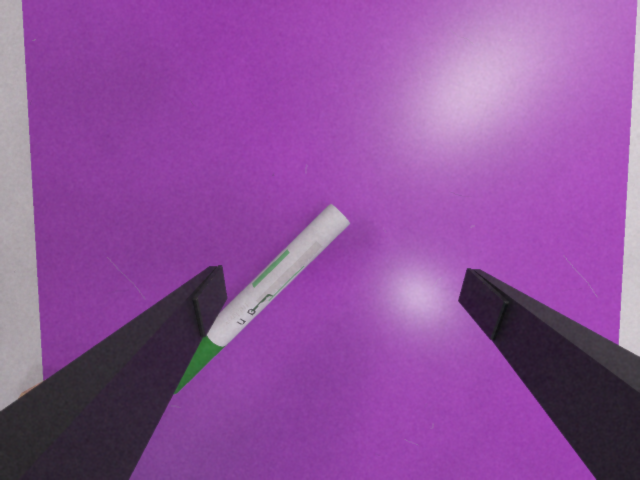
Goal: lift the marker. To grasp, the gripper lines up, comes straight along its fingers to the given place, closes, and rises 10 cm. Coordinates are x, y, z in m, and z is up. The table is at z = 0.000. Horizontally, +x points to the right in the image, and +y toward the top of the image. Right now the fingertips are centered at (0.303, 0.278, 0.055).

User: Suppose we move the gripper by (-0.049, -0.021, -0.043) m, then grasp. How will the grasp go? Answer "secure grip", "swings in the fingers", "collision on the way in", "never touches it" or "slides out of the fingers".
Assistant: slides out of the fingers
